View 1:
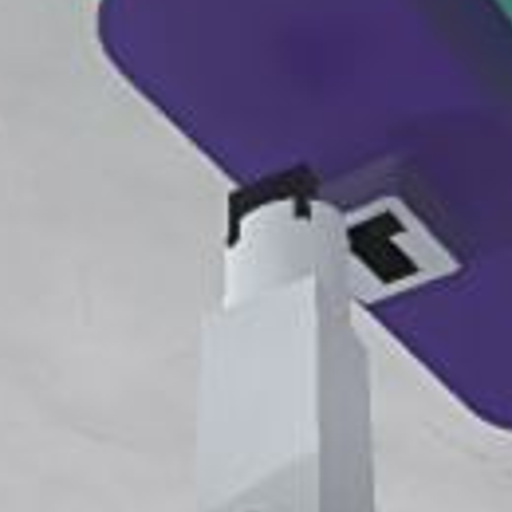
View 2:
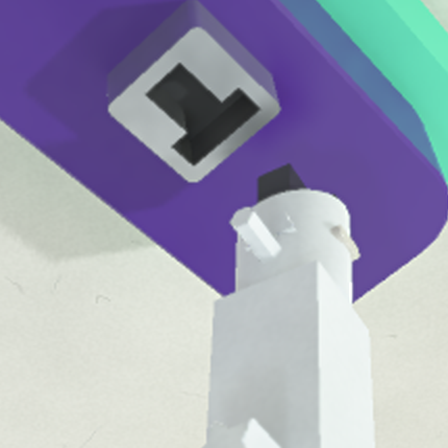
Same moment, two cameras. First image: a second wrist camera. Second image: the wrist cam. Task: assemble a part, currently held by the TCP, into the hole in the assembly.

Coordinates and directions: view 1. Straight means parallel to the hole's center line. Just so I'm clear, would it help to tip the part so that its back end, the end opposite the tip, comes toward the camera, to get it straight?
No

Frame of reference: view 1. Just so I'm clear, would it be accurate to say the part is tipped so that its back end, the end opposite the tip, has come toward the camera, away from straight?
Yes

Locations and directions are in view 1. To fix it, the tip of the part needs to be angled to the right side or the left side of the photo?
It needs to be angled to the right side.

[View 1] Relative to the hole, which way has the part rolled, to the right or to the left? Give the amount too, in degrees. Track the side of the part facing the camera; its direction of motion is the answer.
11.1° right

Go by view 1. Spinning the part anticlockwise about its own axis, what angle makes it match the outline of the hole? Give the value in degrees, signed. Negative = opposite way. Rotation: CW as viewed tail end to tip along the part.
11.1

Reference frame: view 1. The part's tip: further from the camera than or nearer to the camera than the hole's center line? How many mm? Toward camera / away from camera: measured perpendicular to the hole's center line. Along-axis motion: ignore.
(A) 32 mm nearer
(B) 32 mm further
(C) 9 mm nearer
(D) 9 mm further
C

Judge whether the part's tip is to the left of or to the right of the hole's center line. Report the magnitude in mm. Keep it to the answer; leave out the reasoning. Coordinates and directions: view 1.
11 mm left
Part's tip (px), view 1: (286,204)
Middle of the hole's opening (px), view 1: (378,252)
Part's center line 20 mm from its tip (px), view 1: (286,342)
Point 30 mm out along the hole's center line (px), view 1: (345,475)
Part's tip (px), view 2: (292,195)
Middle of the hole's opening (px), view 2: (195,109)
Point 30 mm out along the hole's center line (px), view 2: (223,283)
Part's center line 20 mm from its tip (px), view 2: (292,325)
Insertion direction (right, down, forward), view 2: [-0.14, -0.73, 0.67]
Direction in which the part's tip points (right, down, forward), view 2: [0.01, -0.80, 0.59]
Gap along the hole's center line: 3 mm
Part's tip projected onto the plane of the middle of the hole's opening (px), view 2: (288,178)
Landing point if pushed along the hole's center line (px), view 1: (291,180)

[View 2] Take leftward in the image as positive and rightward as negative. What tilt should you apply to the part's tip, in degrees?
8.9°

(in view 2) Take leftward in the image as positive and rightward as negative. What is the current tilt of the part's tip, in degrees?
-8.9°
